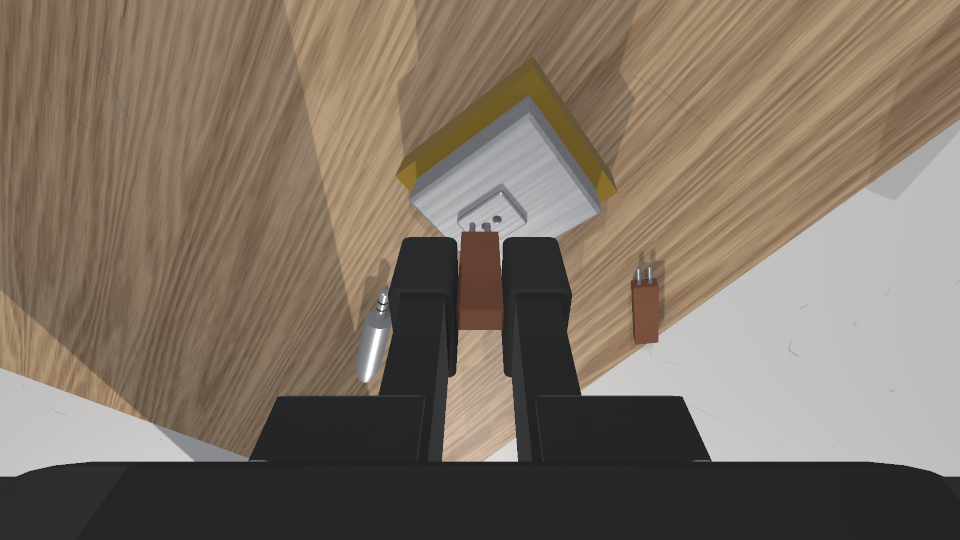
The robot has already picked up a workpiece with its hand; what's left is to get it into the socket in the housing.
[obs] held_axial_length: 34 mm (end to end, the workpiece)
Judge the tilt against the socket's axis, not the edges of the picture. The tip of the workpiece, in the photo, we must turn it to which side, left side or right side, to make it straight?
right

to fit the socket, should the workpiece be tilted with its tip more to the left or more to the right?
right

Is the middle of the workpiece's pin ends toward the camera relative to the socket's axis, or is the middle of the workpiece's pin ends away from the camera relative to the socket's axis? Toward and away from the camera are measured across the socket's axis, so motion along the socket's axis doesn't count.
Toward

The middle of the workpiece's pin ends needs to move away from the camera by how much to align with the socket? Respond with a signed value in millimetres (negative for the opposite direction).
4.1

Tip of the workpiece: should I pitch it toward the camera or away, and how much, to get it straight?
Toward, 4°

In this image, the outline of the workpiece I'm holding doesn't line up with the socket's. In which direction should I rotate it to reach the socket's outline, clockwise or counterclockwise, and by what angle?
Counterclockwise, 38°.
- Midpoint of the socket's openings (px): [491, 223]
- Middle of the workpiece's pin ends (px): [480, 224]
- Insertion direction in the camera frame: [0.07, -0.62, 0.78]
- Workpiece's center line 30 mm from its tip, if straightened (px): [467, 314]
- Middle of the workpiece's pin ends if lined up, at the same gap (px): [489, 240]
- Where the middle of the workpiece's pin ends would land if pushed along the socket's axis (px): [482, 207]
